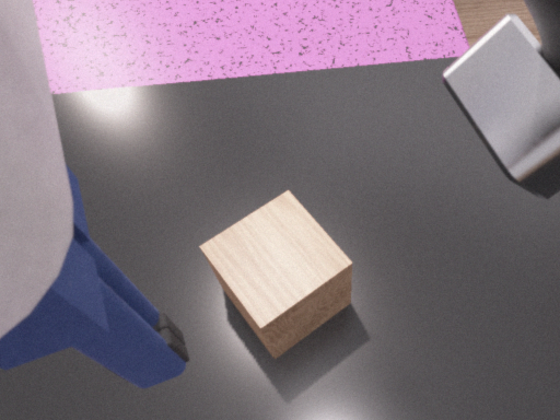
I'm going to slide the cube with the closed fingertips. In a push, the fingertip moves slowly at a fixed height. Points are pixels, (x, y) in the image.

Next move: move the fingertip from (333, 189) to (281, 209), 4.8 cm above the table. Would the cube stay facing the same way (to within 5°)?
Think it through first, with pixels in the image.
In the image, it goes mostly left.
The center of mass is at (281, 276). Projected to the push's height, it's at (276, 259).
The push's line passes above the center of mass.
Pushing left, above the center of mass, turns it counterclockwise.
Answer: No.
